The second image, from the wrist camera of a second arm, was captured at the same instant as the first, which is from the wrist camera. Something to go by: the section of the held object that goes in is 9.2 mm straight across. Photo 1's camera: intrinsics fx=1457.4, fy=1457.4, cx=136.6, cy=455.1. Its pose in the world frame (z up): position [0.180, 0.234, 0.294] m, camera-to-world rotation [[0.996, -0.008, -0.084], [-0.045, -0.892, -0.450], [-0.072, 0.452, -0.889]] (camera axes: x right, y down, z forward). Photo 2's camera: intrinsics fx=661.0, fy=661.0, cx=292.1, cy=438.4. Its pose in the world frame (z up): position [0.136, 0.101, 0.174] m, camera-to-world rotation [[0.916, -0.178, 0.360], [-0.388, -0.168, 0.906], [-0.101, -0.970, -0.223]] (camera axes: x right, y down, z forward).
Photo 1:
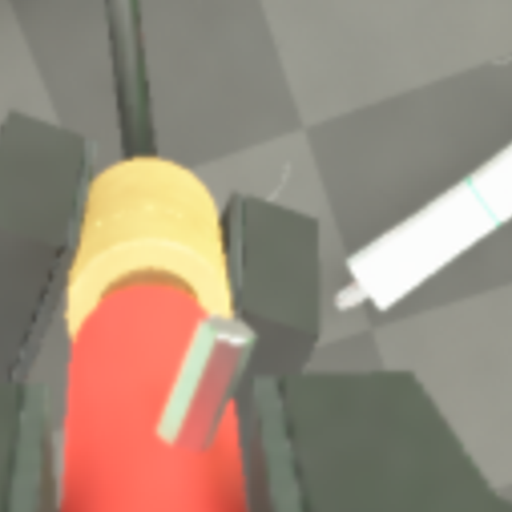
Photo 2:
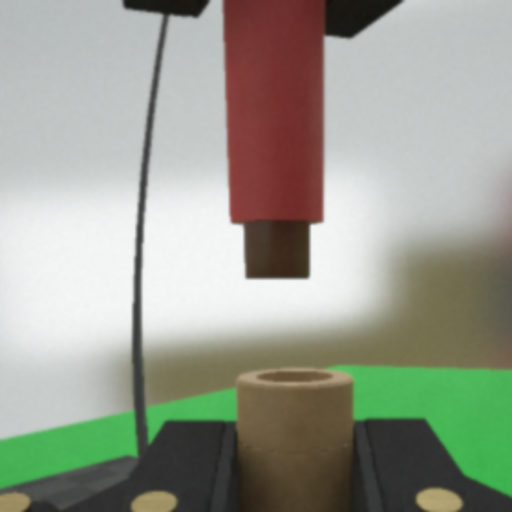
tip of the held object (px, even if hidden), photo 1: (147, 320)
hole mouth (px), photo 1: (149, 317)
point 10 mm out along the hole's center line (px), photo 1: (150, 362)
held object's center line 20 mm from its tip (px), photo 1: (151, 430)
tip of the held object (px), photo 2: (277, 279)
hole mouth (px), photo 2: (294, 376)
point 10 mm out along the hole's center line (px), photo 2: (294, 300)
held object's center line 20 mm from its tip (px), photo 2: (275, 120)
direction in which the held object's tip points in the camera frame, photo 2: [0.01, 0.97, 0.24]
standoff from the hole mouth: 12.6 mm
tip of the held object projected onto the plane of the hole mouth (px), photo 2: (279, 371)
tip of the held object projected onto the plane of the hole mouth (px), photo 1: (145, 264)
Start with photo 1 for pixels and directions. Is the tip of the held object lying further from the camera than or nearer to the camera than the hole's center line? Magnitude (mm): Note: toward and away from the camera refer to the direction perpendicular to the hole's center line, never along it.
5.4 mm nearer
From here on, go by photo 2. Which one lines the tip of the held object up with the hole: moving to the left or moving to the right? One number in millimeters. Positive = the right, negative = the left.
+2.2
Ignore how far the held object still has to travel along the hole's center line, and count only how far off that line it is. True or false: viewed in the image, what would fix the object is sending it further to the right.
True
